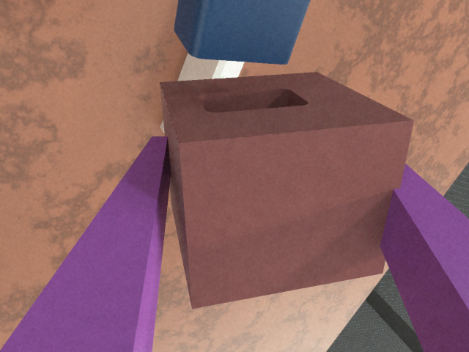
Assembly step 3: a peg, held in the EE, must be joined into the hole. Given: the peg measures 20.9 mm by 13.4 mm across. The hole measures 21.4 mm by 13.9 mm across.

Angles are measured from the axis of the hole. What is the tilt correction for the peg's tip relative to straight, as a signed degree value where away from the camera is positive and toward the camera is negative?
-12°
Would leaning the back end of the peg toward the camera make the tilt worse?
Yes
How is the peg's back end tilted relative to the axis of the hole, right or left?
right
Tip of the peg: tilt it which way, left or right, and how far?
15° to the right
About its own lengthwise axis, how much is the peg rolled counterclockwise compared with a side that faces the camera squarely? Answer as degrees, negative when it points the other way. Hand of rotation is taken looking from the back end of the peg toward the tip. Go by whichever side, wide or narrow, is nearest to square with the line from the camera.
+27
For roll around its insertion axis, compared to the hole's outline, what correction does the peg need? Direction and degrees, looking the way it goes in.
Clockwise 10°
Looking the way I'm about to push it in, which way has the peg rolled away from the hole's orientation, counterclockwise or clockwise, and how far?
Counterclockwise, 10°.
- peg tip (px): [231, 45]
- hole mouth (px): [251, 99]
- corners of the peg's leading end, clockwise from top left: [171, 26], [263, 36], [291, 65], [191, 58]
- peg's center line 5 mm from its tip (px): [238, 20]
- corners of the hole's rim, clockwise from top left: [196, 94], [287, 87], [311, 104], [207, 113]
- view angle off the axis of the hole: 74 degrees
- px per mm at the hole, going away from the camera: 1.3
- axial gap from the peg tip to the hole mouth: 11 mm
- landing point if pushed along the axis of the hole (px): [232, 100]
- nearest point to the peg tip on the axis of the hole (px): [252, 45]
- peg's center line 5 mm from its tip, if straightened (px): [231, 18]
